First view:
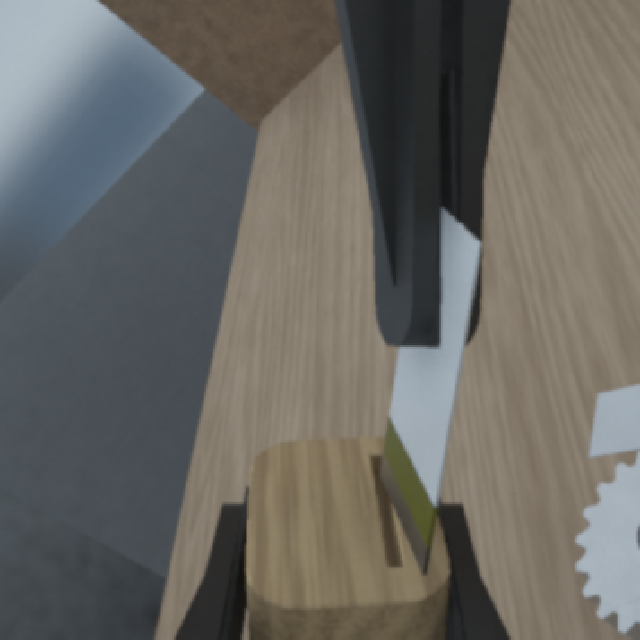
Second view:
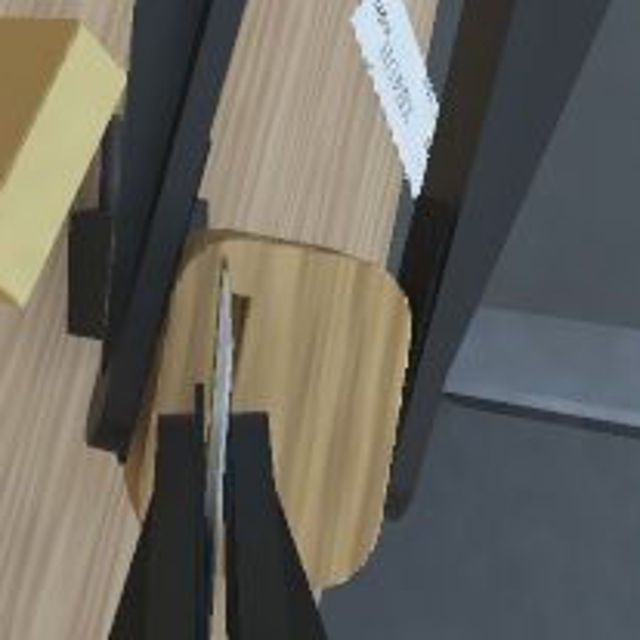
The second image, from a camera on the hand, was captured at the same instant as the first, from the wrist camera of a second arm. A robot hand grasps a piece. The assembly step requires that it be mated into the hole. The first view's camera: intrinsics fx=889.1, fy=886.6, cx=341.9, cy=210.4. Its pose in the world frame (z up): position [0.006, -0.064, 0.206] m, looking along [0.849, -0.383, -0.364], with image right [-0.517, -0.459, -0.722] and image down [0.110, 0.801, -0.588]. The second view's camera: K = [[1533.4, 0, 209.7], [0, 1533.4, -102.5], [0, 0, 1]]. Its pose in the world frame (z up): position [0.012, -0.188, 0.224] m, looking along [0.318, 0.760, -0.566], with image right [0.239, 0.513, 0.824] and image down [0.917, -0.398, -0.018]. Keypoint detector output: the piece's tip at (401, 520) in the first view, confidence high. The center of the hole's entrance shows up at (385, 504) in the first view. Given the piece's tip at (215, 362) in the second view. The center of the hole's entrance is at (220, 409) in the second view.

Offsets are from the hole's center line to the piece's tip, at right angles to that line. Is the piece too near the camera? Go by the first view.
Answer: Yes
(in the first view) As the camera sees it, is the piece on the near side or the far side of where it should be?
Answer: the near side
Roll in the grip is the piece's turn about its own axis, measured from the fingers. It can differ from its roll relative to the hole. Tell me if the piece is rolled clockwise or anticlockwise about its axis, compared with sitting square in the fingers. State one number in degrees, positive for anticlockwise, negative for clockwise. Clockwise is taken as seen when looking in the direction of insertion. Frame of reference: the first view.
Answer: -6
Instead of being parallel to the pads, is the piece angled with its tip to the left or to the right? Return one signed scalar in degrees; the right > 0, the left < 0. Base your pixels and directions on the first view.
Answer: 0
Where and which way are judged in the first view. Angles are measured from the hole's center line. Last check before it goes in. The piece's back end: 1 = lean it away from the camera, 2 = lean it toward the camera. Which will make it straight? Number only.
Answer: 2
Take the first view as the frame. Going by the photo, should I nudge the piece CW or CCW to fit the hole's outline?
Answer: Nudge it 7° CW.
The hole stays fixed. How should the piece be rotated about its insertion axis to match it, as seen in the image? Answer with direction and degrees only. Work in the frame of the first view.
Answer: clockwise 7 degrees
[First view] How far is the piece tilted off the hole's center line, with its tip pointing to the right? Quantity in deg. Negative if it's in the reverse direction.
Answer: -6
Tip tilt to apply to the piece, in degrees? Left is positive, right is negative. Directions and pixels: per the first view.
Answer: -6°
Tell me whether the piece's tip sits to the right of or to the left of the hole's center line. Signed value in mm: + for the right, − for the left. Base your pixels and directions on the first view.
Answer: 2.3
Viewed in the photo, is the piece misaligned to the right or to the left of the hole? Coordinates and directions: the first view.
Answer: Right
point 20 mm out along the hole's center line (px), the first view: (388, 386)
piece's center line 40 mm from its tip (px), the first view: (444, 251)
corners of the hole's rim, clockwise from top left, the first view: (370, 453), (382, 452), (403, 565), (389, 566)
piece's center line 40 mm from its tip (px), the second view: (219, 473)
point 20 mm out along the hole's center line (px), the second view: (251, 447)
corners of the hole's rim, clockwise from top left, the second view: (232, 293), (249, 296), (207, 527), (190, 524)
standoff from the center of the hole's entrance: 1.1 mm
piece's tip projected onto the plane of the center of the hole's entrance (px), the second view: (214, 360)
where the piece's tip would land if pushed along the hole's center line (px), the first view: (401, 527)
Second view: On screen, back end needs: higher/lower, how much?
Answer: Higher, 4°
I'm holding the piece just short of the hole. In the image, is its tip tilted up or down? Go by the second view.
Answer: Up
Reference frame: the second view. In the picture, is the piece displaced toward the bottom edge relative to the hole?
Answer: No
